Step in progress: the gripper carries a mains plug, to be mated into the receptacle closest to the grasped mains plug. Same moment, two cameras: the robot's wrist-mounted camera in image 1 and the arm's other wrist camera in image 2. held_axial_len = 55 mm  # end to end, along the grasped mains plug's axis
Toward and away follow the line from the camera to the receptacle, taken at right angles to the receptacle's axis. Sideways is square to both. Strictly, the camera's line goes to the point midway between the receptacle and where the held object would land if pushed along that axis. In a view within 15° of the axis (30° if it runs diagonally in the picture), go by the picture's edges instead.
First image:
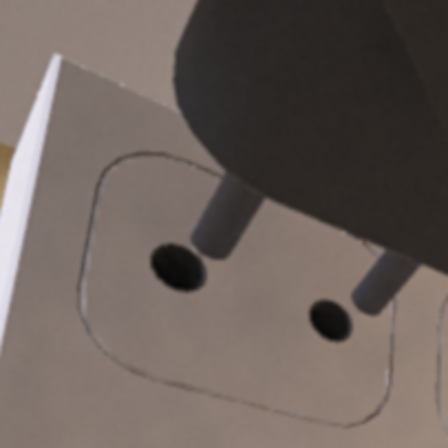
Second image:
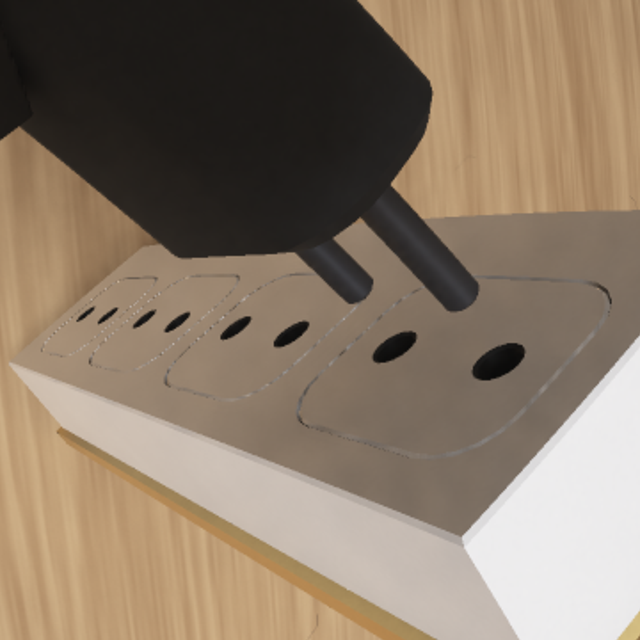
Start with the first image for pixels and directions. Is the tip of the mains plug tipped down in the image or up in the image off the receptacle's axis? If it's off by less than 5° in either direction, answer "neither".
down
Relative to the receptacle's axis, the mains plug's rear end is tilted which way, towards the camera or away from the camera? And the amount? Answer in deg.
11° away
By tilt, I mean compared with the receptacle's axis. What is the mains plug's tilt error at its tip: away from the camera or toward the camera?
The tip is off by 11° toward the camera.
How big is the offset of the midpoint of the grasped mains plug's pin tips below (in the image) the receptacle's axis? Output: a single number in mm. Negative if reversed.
1.0
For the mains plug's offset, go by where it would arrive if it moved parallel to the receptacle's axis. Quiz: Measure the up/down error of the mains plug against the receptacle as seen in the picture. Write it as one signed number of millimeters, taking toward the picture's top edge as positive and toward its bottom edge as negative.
-1.0 mm
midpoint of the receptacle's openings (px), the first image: (260, 296)
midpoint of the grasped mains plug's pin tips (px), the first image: (292, 277)
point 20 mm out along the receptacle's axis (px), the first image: (331, 226)
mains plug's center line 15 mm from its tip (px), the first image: (349, 197)
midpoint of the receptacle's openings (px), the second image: (442, 353)
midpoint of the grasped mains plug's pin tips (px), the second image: (409, 295)
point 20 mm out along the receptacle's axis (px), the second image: (355, 209)
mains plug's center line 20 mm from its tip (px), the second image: (289, 173)
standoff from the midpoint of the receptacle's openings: 7.8 mm
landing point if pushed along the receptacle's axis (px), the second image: (441, 349)
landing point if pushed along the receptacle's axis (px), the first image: (266, 302)
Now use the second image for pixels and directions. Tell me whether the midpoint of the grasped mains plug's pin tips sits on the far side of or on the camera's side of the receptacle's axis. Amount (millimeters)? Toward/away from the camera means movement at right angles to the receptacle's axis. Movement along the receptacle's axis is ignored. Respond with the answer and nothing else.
1.0 mm to the far side
